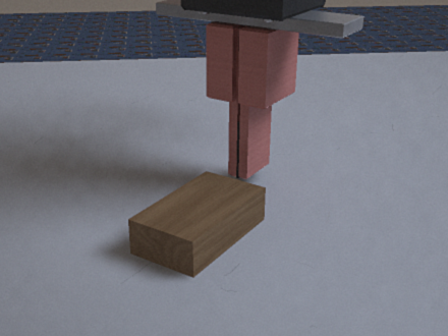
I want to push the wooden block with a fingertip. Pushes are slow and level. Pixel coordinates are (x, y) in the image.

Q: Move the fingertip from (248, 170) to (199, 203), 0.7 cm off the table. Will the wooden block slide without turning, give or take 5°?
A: No.
